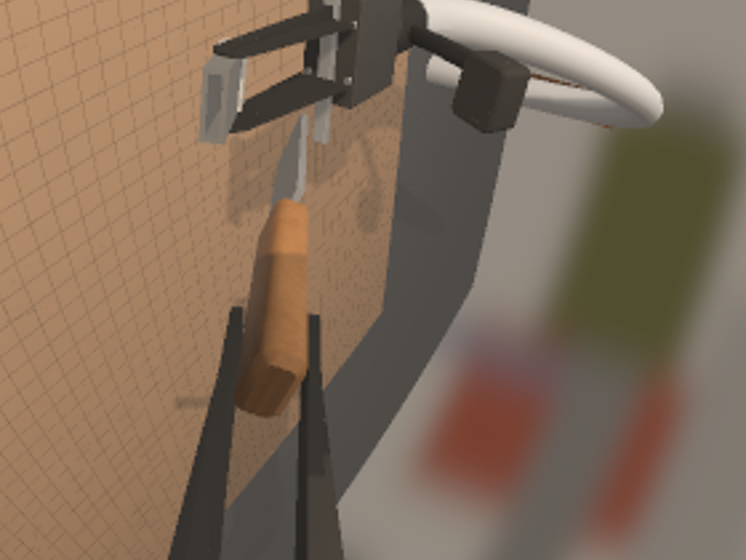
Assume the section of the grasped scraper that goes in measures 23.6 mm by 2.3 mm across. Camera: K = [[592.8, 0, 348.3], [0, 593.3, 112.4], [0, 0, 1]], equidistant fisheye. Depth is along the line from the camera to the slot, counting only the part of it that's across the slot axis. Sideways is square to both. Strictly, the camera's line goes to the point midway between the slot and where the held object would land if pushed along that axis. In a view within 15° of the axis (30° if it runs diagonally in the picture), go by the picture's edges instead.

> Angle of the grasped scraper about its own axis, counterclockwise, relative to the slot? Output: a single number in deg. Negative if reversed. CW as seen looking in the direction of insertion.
-19
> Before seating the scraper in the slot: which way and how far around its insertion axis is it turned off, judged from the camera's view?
clockwise 19°
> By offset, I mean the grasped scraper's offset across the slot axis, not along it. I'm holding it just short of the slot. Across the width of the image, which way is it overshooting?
To the right.
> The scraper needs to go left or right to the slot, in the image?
Left
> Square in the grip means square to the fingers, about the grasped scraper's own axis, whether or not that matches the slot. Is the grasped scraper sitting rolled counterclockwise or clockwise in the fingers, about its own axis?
Clockwise
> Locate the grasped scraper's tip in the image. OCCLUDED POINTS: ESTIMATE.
(292, 133)
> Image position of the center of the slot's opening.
(213, 106)
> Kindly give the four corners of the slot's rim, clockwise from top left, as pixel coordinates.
(208, 73), (222, 75), (218, 138), (204, 137)
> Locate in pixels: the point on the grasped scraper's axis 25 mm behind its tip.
(290, 157)
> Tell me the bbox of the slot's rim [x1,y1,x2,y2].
[204, 73, 222, 138]
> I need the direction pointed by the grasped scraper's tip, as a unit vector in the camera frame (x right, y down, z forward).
[-0.05, -0.30, 0.95]
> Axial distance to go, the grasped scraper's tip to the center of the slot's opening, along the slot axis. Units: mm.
Unclear from this far: roughly 1 to 26 mm. A closer look would help.
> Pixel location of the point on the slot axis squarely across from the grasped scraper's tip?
(207, 117)
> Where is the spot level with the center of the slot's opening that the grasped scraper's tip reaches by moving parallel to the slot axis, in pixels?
(293, 122)
